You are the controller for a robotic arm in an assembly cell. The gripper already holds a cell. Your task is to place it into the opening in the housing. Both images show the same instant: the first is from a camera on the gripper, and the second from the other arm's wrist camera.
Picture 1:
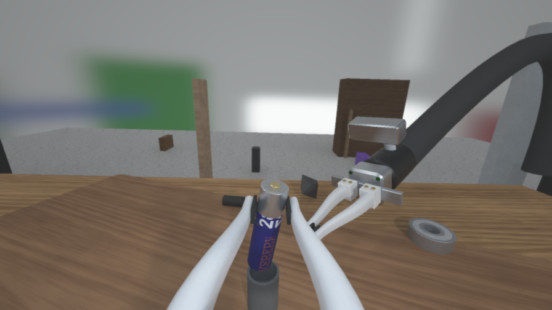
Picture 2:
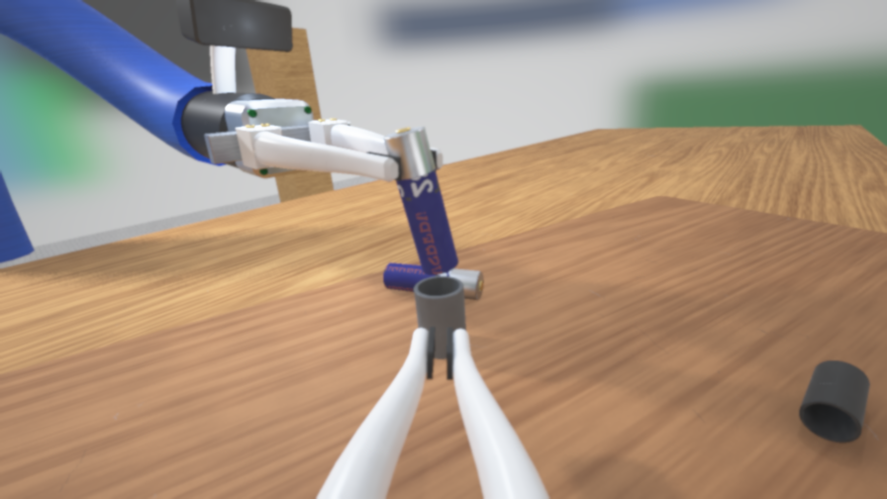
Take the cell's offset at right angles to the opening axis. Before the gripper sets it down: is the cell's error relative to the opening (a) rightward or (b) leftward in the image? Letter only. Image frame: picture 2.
a
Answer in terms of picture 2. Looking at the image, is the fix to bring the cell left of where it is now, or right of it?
The fix is to bring it left.
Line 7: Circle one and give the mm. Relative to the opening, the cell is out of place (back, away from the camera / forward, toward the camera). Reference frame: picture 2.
Back, away from the camera, 2.5 mm
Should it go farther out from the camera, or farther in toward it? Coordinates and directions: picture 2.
Farther in toward the camera, 2.5 mm.
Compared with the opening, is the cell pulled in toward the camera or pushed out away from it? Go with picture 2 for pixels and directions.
Pushed out
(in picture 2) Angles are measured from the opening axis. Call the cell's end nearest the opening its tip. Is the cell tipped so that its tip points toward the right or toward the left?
Its tip points toward the right.
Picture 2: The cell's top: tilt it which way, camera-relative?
Away from the camera.
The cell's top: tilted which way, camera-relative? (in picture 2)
Toward the camera.
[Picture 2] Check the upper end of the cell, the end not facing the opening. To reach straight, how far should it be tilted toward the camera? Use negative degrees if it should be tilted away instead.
-3°
